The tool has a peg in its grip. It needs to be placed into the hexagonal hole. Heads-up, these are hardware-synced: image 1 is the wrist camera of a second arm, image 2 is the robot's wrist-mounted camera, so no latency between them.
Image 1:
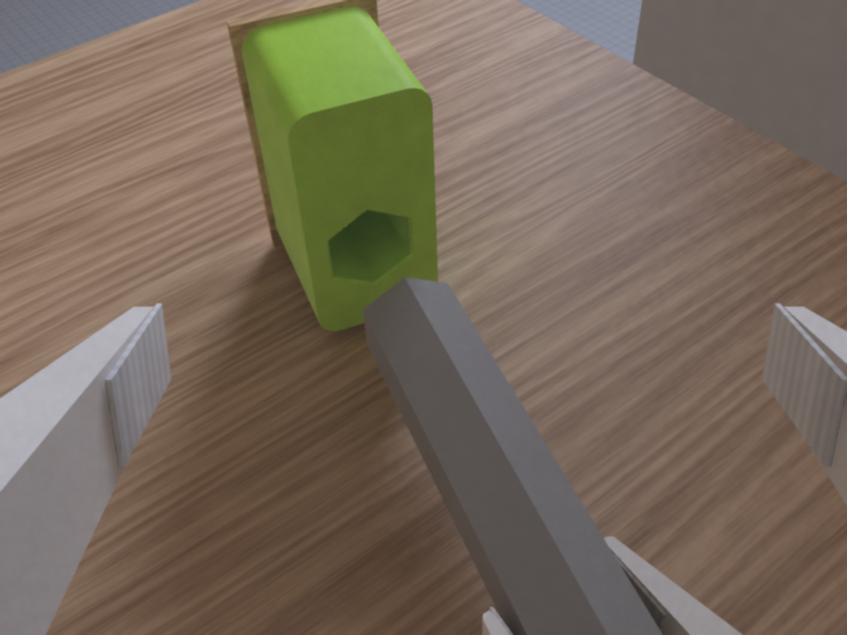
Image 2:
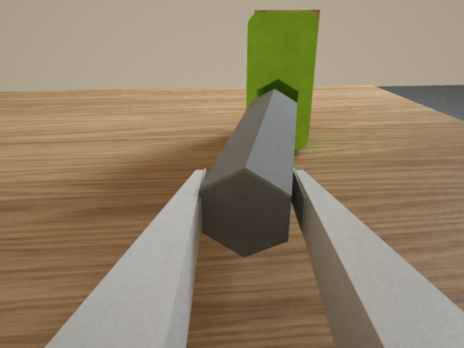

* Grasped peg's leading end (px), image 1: (406, 312)
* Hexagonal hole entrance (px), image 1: (371, 248)
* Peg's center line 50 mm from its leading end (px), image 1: (463, 417)
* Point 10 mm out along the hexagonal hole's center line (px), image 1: (380, 265)
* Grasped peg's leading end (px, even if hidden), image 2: (273, 114)
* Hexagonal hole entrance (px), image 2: (277, 103)
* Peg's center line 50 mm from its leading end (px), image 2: (267, 136)
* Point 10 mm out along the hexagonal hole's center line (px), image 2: (276, 106)
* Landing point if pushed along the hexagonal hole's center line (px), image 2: (276, 103)
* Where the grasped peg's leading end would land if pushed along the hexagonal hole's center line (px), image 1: (371, 249)
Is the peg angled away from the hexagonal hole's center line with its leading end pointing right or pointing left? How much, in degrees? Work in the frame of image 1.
0°
